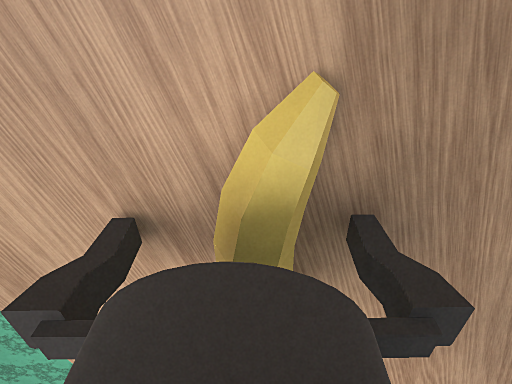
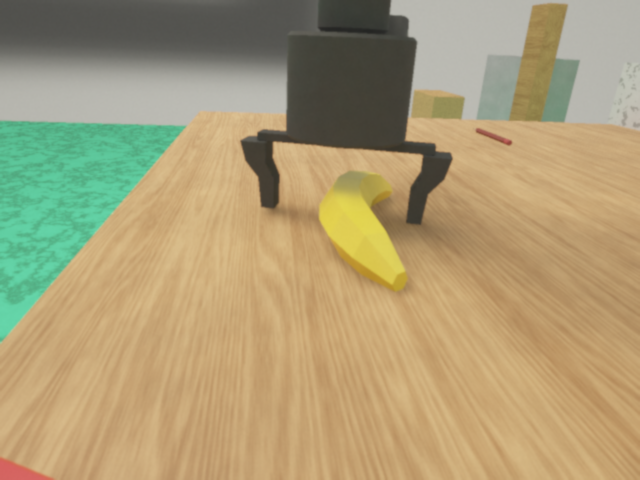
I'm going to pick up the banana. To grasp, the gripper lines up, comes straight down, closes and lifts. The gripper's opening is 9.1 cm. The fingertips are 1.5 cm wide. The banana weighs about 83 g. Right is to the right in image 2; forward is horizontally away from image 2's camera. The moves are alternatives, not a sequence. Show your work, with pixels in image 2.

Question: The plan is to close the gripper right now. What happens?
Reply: Open fingertips: [276, 205] and [406, 219]
Their height above the table: 0.3 cm
Way in: clear.
The fingers overlap it by 2.5 cm from their tips.
Width at the pads: 3.3 cm
Once gripped, the pads press on it head-on.
Weight: about 83 g
Center of mass: [355, 209], 2.1 cm horizontally from the middle of where it's gripped
The pads can hold that.
Answer: It's held firmly, and lifts cleanly.

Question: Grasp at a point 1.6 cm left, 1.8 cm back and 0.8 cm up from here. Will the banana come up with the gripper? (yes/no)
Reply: Open fingertips: [250, 202] and [387, 217]
Their height above the table: 1.1 cm
Way in: clear.
The fingers overlap it by 1.7 cm from their tips.
Width at the pads: 3.2 cm
Once gripped, the pads press on it head-on.
Weight: about 83 g
Center of mass: [355, 209], 0.7 cm horizontally from the middle of where it's gripped
The pads can hold that.
Answer: yes

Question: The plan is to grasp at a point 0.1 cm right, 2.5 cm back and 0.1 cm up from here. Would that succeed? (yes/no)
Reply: Open fingertips: [275, 216] and [415, 232]
Their height above the table: 0.4 cm
Way in: clear.
The fingers overlap it by 2.4 cm from their tips.
Width at the pads: 3.4 cm
Once gripped, the pads press on it about 5° from head-on.
Weight: about 83 g
Center of mass: [355, 209], 0.7 cm horizontally from the middle of where it's gripped
The pads can hold that.
Answer: yes
